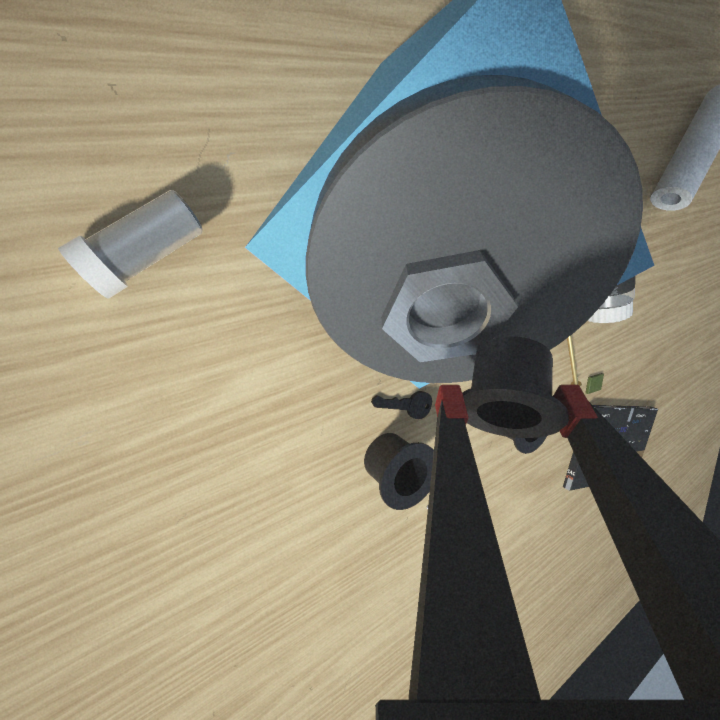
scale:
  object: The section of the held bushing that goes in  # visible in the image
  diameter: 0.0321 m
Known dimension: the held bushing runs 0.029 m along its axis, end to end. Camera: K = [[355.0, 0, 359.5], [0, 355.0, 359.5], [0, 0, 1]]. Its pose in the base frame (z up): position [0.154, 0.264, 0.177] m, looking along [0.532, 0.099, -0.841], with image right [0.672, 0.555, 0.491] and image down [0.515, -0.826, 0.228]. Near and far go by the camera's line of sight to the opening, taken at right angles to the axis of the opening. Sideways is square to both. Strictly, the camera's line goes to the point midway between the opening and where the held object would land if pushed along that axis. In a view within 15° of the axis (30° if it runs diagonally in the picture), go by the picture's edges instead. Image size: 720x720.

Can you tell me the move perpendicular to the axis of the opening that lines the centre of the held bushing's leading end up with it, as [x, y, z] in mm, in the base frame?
[-32.0, -9.1, -8.0]
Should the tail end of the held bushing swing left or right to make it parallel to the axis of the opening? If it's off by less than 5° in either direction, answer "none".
Right
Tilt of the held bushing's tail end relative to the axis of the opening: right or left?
Left
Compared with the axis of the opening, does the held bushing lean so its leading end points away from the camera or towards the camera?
Towards
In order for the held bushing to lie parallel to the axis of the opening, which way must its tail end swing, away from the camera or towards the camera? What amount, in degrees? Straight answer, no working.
4° towards
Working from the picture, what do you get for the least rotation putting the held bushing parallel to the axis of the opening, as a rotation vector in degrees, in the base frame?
[-21, 1, 1]
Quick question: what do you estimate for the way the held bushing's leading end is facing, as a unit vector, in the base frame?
[0.03, 0.88, -0.47]
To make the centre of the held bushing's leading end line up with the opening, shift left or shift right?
Left
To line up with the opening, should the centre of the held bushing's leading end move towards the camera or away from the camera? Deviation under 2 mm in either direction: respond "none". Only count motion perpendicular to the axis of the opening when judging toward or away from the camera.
Towards
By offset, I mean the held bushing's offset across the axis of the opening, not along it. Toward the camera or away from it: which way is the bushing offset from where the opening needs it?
Away
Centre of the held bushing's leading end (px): [512, 358]
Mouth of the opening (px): [448, 318]
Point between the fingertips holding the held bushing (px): [504, 395]
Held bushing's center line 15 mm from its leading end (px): [510, 386]
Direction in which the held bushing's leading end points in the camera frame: [0.28, -0.82, 0.50]
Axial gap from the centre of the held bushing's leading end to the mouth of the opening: 9.5 mm
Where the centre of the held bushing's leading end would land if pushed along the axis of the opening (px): [506, 343]
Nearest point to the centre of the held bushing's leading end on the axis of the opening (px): [452, 332]
